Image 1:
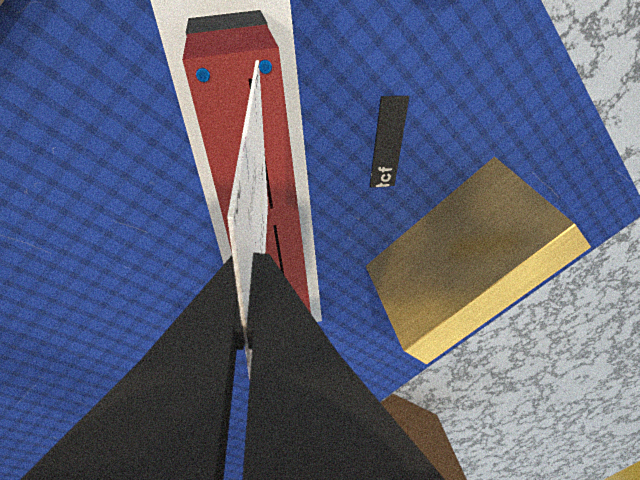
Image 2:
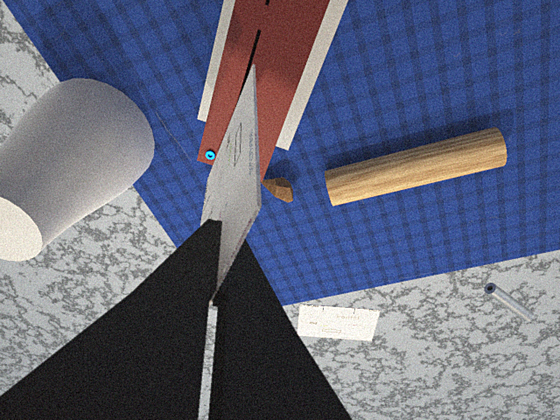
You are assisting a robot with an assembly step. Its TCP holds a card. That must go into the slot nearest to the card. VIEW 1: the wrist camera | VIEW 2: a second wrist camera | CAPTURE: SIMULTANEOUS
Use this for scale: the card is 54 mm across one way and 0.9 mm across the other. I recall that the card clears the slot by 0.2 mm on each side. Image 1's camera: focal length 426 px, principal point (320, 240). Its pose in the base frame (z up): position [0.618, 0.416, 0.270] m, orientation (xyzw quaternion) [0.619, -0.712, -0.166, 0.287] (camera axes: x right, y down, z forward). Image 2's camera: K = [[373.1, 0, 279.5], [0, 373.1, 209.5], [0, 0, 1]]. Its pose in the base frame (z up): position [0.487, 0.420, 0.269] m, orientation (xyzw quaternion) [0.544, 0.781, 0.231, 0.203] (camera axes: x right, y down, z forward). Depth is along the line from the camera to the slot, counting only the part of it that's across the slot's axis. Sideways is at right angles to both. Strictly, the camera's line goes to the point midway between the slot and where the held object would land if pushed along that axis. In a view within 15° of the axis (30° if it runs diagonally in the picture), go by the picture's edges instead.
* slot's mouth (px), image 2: (240, 97)
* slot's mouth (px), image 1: (262, 150)
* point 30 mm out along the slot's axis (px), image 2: (227, 125)
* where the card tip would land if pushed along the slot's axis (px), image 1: (259, 127)
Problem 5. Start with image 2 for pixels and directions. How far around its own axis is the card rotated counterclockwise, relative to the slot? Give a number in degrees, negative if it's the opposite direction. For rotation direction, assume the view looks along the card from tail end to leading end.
-5
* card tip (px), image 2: (229, 127)
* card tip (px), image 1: (262, 140)
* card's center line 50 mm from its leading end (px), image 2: (222, 200)
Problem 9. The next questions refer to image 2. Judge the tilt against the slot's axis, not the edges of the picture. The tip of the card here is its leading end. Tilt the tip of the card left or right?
Right
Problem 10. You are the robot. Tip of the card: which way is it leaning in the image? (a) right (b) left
b
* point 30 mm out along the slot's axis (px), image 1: (270, 188)
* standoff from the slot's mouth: 12 mm
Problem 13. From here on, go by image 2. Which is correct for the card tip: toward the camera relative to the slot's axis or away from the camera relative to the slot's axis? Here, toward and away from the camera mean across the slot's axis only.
away
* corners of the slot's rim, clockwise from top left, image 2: (257, 31), (260, 33), (226, 150), (223, 149)
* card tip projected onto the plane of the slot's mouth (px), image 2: (233, 116)
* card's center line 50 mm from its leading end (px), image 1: (254, 223)
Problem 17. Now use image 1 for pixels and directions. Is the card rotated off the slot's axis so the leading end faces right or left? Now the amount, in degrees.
right, 8 deg
